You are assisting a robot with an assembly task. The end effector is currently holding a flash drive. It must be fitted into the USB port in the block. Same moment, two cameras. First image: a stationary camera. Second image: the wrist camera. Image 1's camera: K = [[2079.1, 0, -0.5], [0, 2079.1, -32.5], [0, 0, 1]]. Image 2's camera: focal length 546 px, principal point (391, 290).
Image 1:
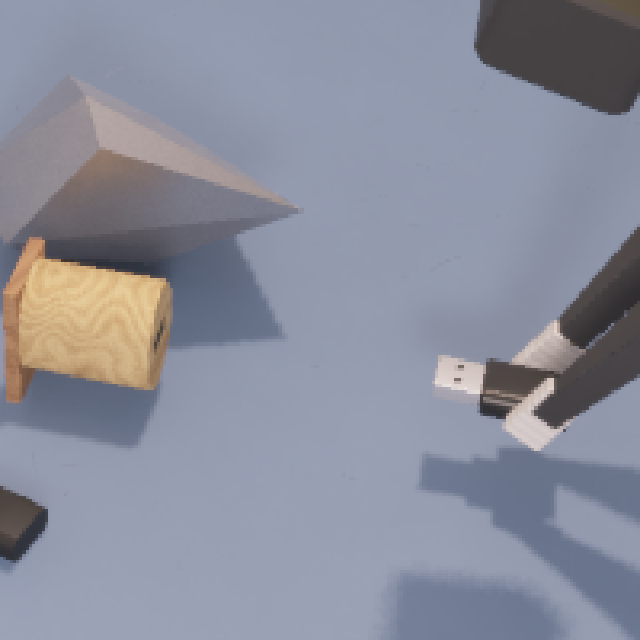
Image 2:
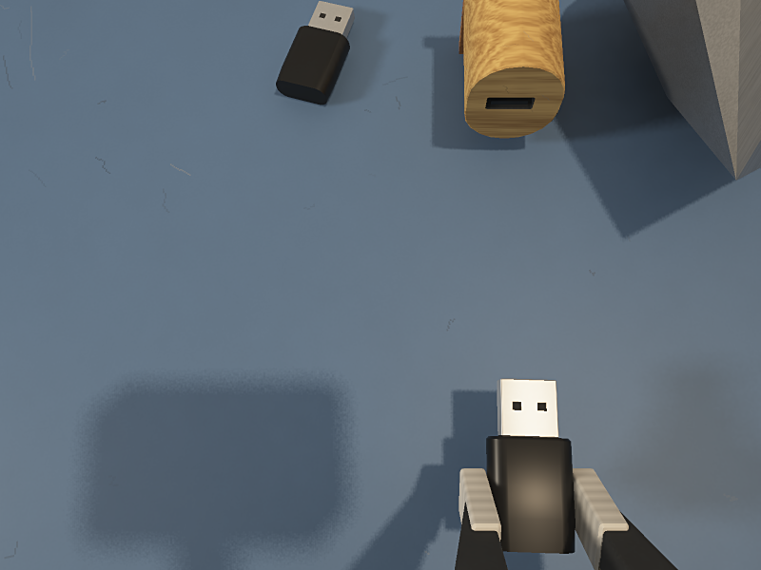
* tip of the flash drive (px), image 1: (435, 375)
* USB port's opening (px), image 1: (159, 335)
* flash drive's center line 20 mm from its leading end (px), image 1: (514, 392)
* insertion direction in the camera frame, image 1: [-0.95, -0.13, 0.27]
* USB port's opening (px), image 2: (509, 103)
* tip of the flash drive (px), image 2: (526, 380)
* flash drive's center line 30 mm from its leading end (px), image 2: (530, 528)
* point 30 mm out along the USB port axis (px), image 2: (513, 207)
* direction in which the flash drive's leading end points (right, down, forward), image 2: [0.03, -0.97, 0.26]
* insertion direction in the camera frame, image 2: [0.03, -0.95, 0.30]
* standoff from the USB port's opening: 73 mm
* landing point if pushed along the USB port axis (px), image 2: (515, 96)
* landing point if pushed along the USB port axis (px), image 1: (160, 324)
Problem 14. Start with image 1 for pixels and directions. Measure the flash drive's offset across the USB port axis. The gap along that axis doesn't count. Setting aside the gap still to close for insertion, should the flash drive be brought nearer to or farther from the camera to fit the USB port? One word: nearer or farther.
farther
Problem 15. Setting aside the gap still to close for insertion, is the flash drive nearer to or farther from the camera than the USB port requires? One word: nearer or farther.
nearer
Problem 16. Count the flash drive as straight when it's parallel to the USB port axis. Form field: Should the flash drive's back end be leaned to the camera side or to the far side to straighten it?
The back end should be leaned 1.6° to the camera side.
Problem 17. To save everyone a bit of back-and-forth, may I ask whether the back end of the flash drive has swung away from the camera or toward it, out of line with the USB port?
Away
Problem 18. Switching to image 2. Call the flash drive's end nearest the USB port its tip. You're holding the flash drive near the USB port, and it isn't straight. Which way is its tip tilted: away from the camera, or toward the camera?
toward
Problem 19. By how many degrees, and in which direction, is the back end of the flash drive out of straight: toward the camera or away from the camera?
2.3°, away from the camera
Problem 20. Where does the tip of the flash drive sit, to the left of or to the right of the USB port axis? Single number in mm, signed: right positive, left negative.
1
